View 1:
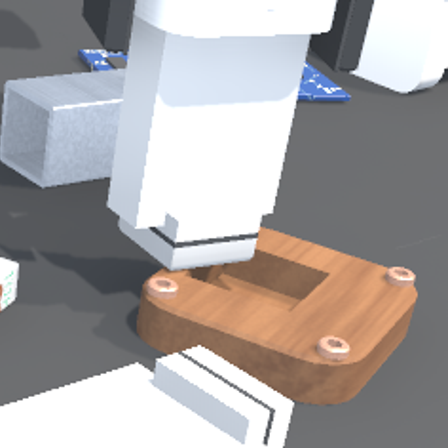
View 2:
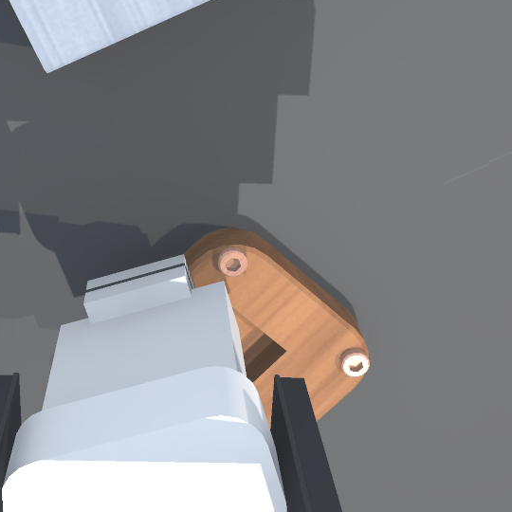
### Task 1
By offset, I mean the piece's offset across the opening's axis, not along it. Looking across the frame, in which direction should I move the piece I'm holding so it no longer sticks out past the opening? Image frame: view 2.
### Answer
To the right.

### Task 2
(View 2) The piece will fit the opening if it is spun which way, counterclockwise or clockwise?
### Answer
counterclockwise

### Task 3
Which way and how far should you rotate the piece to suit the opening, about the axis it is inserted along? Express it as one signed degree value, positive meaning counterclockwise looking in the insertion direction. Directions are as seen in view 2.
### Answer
+31°

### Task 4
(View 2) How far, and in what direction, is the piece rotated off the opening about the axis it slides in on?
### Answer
31 degrees clockwise

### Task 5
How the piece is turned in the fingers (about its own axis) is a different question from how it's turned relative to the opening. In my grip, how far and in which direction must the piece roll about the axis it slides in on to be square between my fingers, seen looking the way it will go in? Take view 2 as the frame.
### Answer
18° clockwise

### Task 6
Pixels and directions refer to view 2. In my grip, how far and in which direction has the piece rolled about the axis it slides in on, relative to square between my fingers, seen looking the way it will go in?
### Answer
18° counterclockwise

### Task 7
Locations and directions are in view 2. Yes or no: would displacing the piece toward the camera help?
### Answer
No
